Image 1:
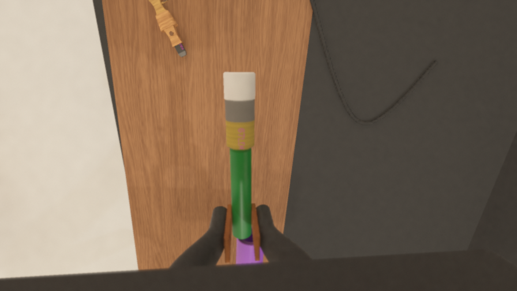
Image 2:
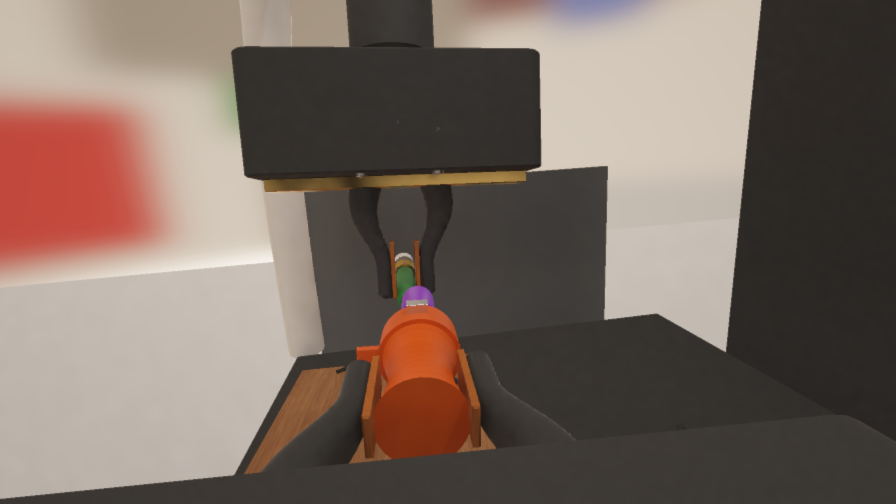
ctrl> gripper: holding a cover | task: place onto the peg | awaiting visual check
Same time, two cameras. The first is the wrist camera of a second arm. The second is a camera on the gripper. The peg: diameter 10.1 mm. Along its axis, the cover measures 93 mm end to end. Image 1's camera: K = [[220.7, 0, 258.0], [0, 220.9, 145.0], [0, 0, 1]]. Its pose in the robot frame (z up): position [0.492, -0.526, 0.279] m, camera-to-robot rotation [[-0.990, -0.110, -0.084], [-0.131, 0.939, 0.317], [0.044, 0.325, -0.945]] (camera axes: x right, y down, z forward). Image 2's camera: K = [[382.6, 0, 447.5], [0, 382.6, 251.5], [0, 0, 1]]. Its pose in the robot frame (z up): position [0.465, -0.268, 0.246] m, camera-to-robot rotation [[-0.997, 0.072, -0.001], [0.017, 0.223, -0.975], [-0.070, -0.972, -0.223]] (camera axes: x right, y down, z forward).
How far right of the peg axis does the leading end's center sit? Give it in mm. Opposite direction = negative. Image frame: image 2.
4.7
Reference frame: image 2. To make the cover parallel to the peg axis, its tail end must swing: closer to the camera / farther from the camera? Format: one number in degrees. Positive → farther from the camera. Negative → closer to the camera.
0.9
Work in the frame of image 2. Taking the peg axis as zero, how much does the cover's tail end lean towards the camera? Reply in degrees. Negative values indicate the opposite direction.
0.9
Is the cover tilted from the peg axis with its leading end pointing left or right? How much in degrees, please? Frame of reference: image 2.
2.6 degrees right
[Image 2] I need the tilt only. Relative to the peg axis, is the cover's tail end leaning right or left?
Left
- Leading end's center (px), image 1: (250, 235)
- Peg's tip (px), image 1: (242, 234)
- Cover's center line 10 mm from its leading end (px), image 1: (250, 250)
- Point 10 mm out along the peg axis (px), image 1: (242, 249)
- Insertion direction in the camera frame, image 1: [0.01, -0.95, -0.32]
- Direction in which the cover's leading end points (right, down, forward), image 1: [0.06, -0.95, -0.30]
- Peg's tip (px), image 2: (407, 301)
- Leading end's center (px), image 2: (417, 300)
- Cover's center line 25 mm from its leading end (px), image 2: (418, 319)
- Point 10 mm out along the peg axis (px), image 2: (408, 308)
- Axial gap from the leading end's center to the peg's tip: 0.5 mm
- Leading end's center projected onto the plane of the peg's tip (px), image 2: (417, 300)
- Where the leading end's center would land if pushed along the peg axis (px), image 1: (250, 234)
